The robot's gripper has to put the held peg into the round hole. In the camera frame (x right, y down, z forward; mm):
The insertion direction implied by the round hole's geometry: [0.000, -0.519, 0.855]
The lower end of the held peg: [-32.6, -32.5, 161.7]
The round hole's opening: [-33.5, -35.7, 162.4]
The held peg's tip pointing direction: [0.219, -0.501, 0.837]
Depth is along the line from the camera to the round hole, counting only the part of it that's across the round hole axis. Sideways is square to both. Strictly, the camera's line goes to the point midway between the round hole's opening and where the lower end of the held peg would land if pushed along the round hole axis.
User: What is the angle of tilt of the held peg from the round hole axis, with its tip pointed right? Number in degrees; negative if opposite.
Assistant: 11.0
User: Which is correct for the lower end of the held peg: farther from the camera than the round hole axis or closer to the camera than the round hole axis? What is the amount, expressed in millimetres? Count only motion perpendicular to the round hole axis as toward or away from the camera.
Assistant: farther, 2 mm
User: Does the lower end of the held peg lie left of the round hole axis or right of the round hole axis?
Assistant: right
